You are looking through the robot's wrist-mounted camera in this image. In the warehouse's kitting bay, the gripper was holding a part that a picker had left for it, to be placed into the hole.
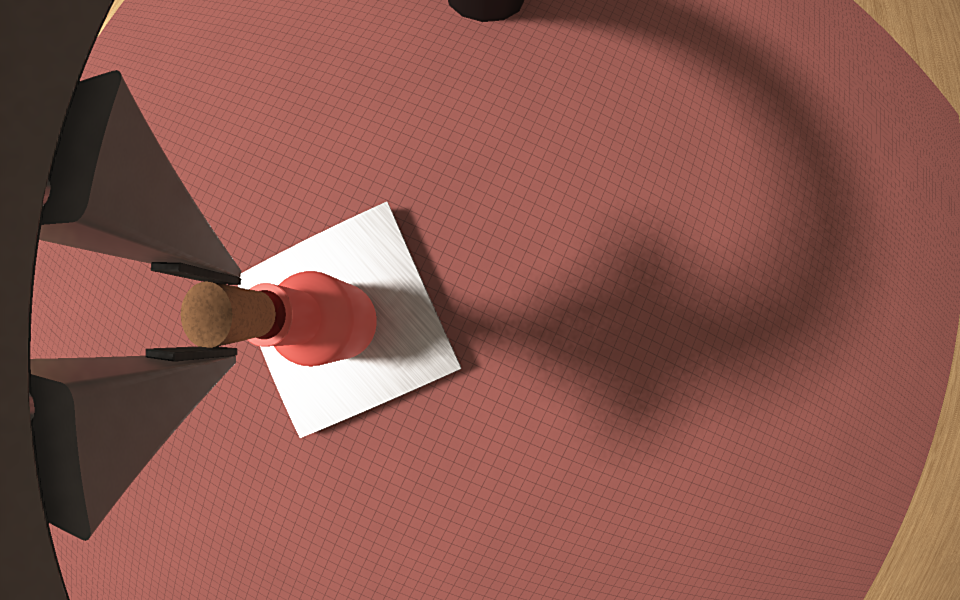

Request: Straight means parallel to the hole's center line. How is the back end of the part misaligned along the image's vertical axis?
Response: Tilted down
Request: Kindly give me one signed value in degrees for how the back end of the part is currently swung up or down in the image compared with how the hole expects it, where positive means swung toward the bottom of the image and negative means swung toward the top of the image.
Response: +3°
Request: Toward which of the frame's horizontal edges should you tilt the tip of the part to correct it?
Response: Toward the bottom edge
